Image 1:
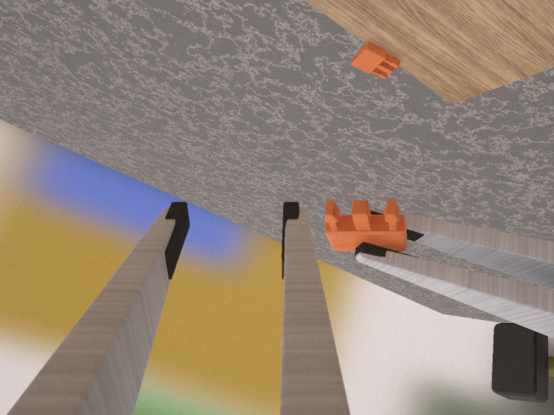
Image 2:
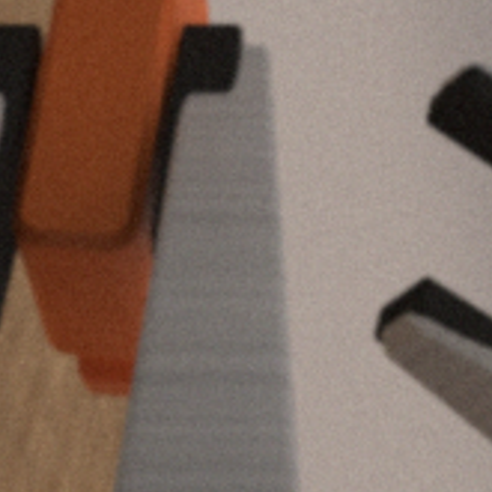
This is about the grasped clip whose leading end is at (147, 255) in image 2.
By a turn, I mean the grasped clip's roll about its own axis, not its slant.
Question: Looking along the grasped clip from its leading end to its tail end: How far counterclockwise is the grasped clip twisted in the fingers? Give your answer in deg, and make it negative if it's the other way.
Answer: 5

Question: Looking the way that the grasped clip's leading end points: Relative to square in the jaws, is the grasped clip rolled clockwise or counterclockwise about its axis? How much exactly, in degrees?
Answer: clockwise, 5°

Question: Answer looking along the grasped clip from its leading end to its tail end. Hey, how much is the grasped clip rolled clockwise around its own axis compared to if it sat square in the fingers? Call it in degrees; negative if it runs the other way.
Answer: -5

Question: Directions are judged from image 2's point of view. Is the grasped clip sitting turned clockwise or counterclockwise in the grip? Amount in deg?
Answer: clockwise, 5°
